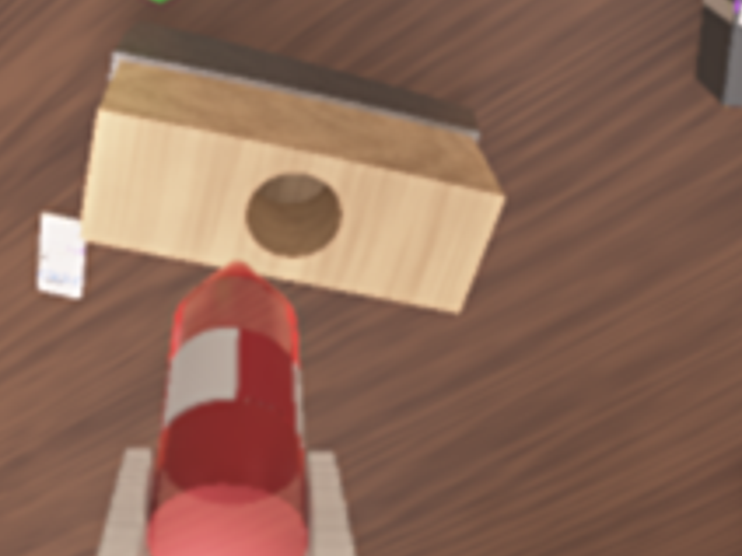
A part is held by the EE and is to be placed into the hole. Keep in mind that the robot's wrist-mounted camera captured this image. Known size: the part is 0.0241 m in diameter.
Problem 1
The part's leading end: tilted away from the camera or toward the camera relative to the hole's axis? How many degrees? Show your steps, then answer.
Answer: Leading end at [237, 272]
50 mm back along its center line: [231, 421]
If it were straight, that would be at [233, 423]
The difference has a component of 1.4 px toward the camera
At about 4.37 px/mm, that's 1.4 / 4.37 = 0.3 mm
Its rear end leans asin(0.3 / 50) = 0° that way
Final answer: 0 degrees
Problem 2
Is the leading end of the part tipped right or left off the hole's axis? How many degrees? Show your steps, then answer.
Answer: Leading end at [237, 272]
50 mm back along its center line: [231, 421]
If it were straight, that would be at [233, 423]
The difference has a component of 1.4 px left
At about 5.8 px/mm, that's 1.4 / 5.8 = 0.2 mm
Its rear end leans asin(0.2 / 50) = 0° that way
Final answer: 0 degrees
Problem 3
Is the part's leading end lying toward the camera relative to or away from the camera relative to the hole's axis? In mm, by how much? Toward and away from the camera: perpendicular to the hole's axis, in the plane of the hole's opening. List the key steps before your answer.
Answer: Leading end at [237, 272], hole at [293, 216]
Gap along the axis ≈ 58.1 mm
Pushed straight in, it lands at [240, 161]
Its miss has a component of 56.3 px toward the camera
Scale that way ≈ 3.22 px/mm
Offset = 56.3 / 3.22 = 17.5 mm
Final answer: toward, 17.5 mm
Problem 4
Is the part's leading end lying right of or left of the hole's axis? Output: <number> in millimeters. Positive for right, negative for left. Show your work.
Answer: Leading end at [237, 272], hole at [293, 216]
Gap along the axis ≈ 58.1 mm
Pushed straight in, it lands at [240, 161]
Its miss has a component of 51.7 px left
Scale that way ≈ 3.59 px/mm
Offset = 51.7 / 3.59 = 14.4 mm
Final answer: -14.4
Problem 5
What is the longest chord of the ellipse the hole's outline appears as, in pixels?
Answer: 97 px
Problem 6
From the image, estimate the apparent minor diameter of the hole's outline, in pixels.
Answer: 85 px
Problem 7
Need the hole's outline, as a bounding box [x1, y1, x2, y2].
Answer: [245, 172, 342, 258]
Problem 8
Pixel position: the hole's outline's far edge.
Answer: [294, 258]
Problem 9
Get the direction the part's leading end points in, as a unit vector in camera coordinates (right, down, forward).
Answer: [0.02, -0.52, 0.85]
